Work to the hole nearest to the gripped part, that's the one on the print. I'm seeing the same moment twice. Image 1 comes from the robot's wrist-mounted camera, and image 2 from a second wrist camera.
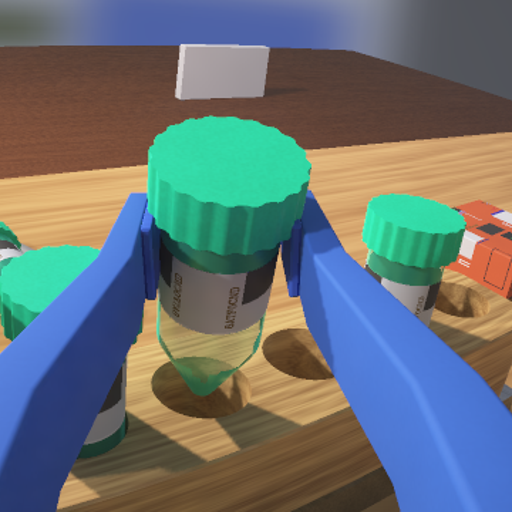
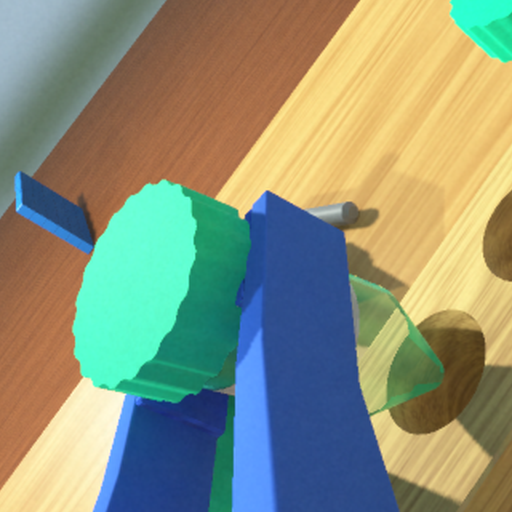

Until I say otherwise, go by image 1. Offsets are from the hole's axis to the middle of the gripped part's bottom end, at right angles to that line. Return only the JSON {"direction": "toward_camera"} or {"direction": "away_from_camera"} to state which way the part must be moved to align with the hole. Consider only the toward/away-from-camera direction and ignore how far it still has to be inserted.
{"direction": "away_from_camera"}
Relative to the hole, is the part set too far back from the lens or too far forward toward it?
Too far forward toward the lens, 1.5 mm.
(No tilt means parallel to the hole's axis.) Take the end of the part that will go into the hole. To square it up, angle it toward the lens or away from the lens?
Toward the lens
